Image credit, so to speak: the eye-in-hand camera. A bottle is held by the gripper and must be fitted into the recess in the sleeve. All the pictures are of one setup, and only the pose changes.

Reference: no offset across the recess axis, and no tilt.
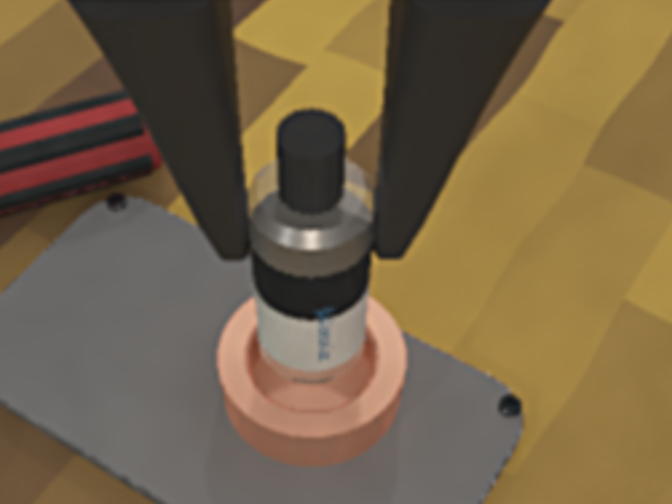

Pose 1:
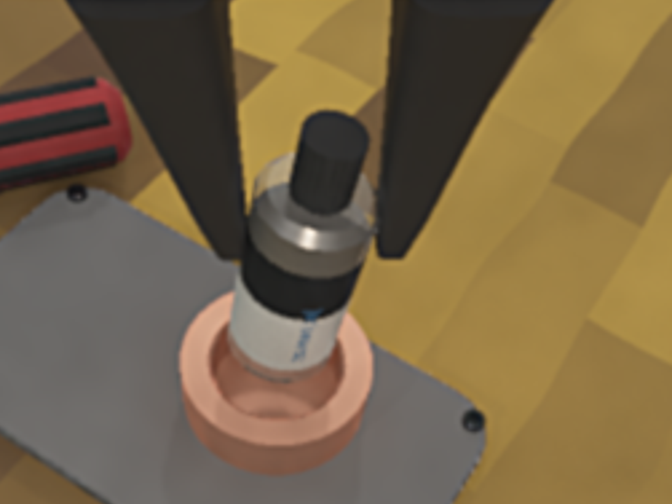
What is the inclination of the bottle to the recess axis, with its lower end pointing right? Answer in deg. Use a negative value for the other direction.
-6
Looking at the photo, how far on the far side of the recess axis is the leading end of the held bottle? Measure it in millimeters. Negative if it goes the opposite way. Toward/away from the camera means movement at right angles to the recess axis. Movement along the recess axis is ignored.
3
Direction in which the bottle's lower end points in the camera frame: [-0.18, 0.49, 0.85]

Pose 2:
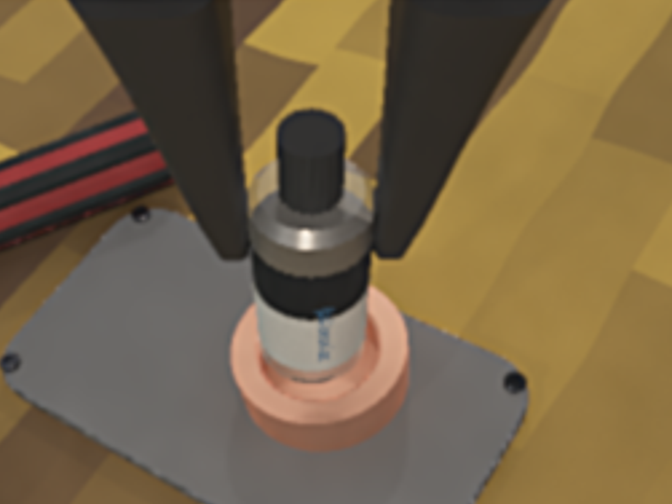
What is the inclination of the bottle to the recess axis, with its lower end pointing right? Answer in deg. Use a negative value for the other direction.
-7
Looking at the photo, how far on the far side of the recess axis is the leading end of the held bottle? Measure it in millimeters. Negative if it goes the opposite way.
-8
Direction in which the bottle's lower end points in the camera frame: [0.01, 0.49, 0.87]

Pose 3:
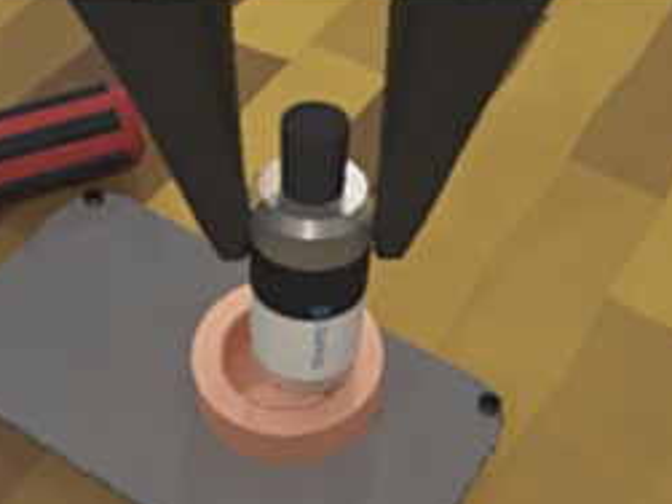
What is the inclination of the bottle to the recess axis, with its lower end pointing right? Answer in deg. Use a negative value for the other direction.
-2
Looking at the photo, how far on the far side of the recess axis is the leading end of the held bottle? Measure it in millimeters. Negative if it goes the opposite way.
-3
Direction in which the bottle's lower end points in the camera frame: [-0.03, 0.59, 0.80]

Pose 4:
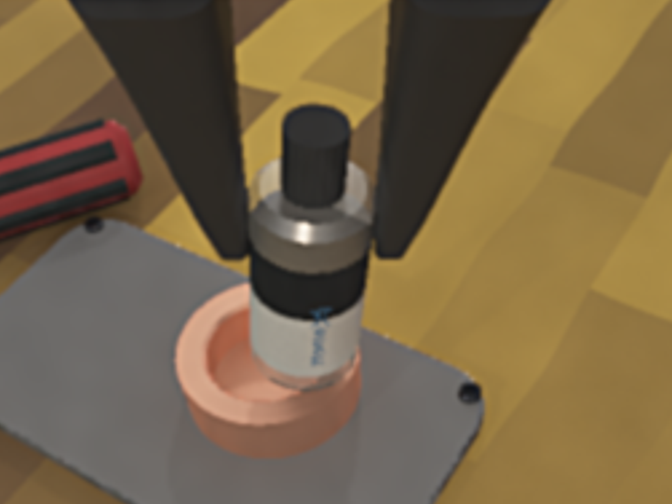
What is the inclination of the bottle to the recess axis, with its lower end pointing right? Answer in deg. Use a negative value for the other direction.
-7
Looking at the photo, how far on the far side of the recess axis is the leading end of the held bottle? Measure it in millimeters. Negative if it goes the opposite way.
-7
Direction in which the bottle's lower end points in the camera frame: [-0.04, 0.56, 0.83]

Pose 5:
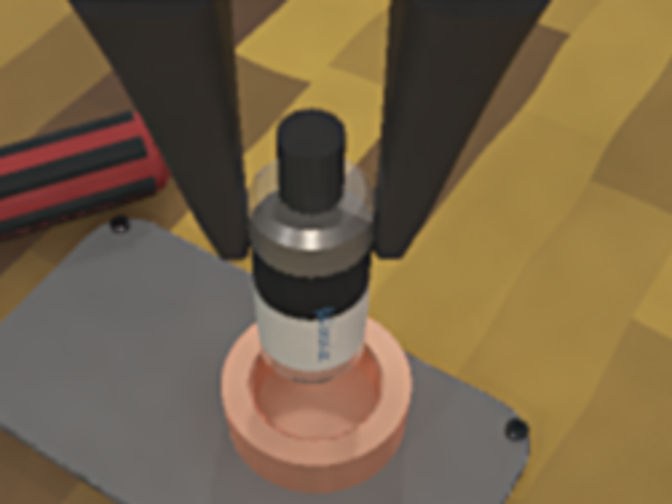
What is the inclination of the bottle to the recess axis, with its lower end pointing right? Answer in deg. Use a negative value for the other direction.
-1
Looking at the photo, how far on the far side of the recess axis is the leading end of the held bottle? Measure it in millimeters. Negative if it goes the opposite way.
5
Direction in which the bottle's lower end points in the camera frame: [0.01, 0.49, 0.87]

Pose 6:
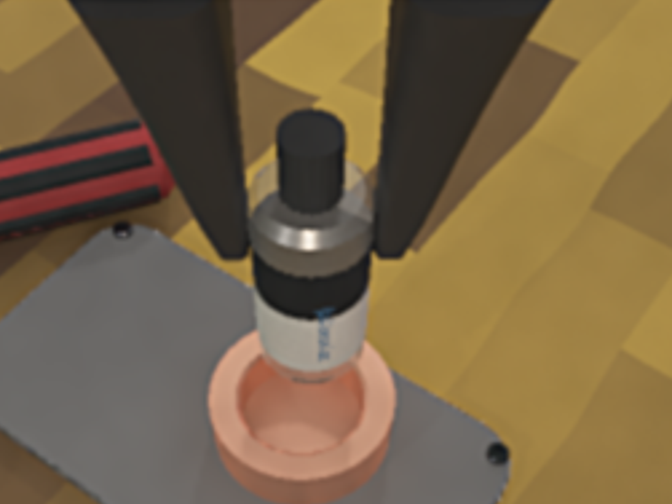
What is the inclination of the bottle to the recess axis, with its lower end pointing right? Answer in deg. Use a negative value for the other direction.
0
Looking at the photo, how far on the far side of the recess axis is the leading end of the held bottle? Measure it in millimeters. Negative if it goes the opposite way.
6
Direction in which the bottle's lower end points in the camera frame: [0.01, 0.49, 0.87]
